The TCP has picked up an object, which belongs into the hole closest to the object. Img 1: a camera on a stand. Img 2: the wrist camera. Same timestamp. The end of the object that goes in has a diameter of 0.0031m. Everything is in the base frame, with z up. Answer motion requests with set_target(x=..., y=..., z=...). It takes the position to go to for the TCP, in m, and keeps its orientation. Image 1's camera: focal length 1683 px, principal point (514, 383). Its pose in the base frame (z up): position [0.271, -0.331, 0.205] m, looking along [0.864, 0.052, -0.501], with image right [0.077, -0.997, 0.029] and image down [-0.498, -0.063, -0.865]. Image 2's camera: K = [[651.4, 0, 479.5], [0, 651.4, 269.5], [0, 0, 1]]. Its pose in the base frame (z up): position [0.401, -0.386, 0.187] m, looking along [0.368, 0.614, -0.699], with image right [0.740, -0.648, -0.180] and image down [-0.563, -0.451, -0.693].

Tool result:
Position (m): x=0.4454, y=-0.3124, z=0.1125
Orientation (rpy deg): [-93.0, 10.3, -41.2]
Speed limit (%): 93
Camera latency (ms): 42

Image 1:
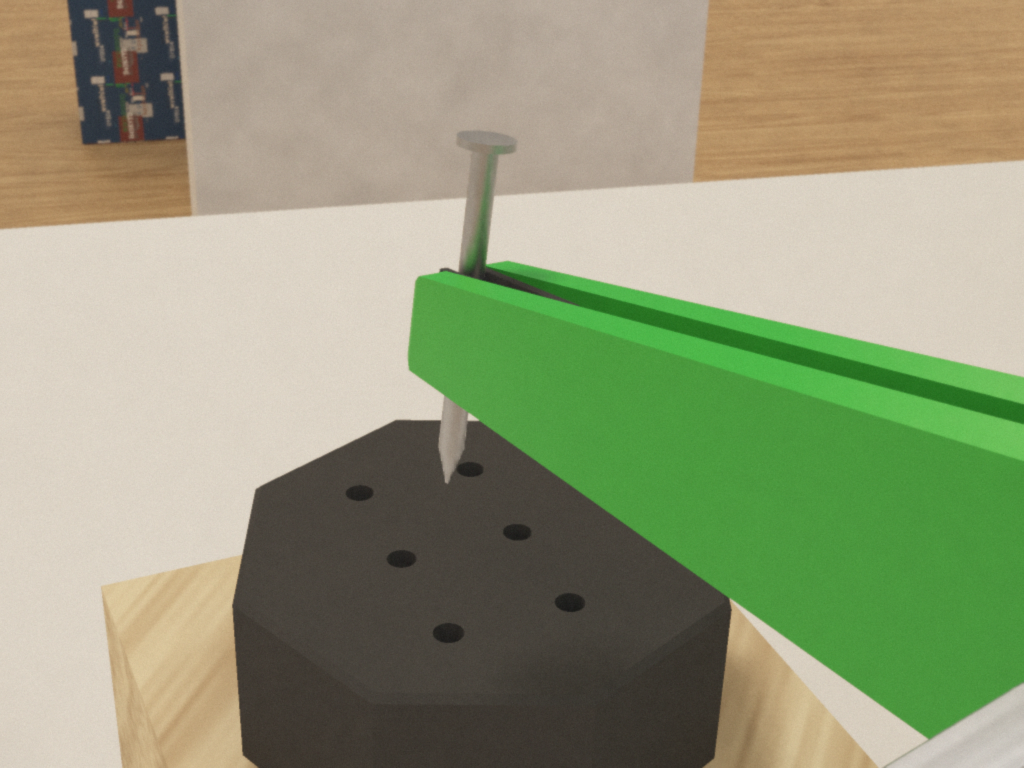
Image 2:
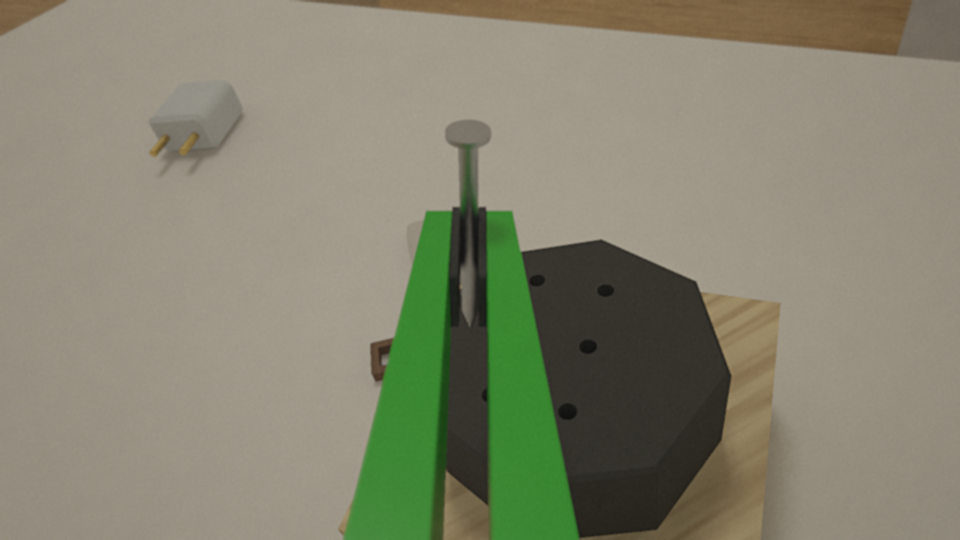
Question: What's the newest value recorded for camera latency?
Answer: 42 ms
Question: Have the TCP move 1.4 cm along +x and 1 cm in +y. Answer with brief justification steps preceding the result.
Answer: Now at x=0.4454, y=-0.3124, z=0.1125
Move by x=0.0140, y=0.0100, z=0.0000
x: 0.4454 + 0.0140 = 0.4594
y: -0.3124 + 0.0100 = -0.3024
z: 0.1125 + 0.0000 = 0.1125
So: set_target(x=0.4594, y=-0.3024, z=0.1125)
